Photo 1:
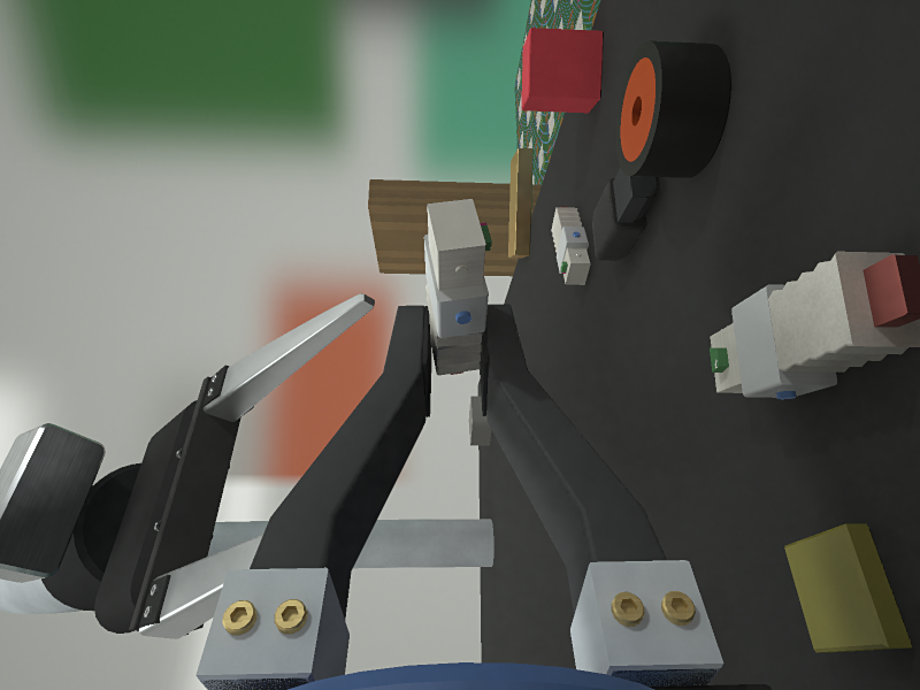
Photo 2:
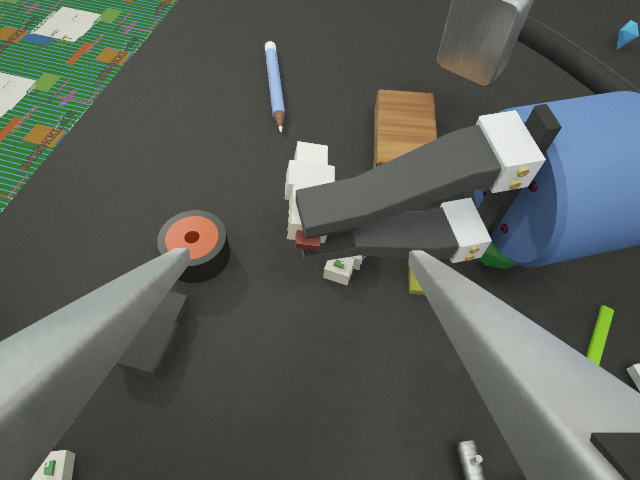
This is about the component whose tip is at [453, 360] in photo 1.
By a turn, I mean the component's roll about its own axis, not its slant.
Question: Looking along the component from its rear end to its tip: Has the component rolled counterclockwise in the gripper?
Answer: Yes

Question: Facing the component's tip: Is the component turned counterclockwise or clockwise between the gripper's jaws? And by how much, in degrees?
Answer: 9 degrees clockwise

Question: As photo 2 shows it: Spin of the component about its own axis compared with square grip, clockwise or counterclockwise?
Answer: Clockwise
